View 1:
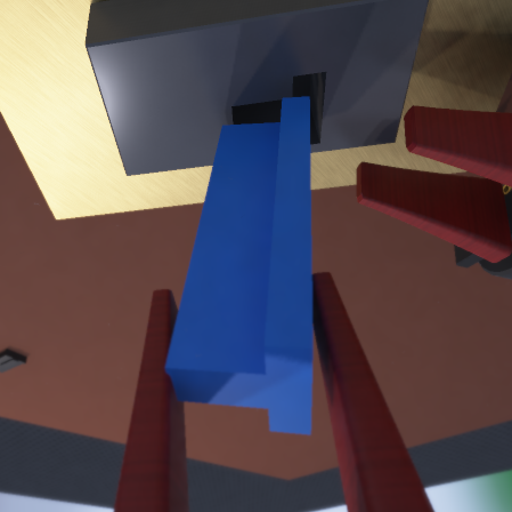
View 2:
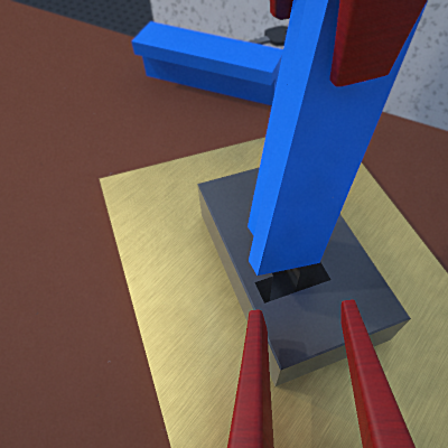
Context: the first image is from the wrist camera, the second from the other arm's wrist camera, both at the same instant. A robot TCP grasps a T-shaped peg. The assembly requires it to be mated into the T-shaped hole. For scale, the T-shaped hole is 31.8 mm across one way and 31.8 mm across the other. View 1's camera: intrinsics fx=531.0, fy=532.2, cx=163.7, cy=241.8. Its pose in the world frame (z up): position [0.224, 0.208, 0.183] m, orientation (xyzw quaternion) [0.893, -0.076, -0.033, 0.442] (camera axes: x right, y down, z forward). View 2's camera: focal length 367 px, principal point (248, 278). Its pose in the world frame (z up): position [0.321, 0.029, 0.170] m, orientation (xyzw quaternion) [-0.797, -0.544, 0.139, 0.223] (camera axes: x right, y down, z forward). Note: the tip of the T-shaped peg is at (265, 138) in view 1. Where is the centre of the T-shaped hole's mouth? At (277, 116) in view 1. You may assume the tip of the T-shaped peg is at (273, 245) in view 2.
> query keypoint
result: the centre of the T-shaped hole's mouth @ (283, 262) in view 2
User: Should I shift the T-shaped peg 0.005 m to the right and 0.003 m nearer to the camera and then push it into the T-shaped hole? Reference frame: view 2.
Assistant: No. Swing the T-shaped peg's rear end 6 degrees to the left and 15 degrees nearer to the camera, pivoting on its tip. Then make that move, and slide it straight in.
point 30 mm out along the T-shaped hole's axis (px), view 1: (290, 176)
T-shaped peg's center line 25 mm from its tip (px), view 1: (261, 178)
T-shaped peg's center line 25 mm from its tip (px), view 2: (287, 197)
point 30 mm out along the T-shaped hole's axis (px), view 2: (291, 219)
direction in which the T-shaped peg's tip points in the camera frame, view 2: [-0.16, 0.69, 0.70]
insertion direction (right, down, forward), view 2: [-0.02, 0.51, 0.86]
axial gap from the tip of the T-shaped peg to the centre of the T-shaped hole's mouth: 0.007 m
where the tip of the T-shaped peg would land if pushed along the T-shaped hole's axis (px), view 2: (272, 255)
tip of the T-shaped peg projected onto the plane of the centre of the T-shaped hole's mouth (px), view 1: (263, 124)
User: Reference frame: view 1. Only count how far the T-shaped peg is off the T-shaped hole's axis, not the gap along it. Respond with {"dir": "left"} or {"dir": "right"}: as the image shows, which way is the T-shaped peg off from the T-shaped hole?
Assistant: {"dir": "left"}
